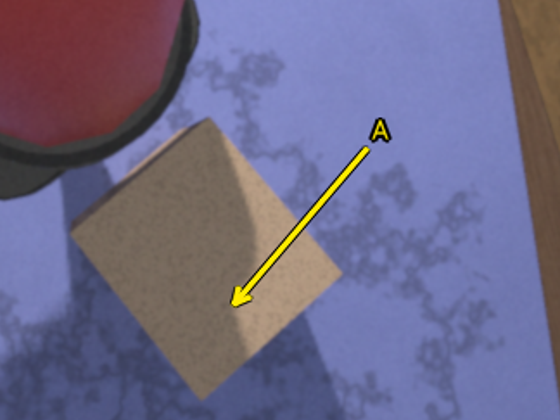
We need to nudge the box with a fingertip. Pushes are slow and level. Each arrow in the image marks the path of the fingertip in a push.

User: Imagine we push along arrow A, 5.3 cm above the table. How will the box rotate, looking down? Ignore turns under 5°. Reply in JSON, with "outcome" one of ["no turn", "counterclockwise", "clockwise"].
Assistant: {"outcome": "clockwise"}
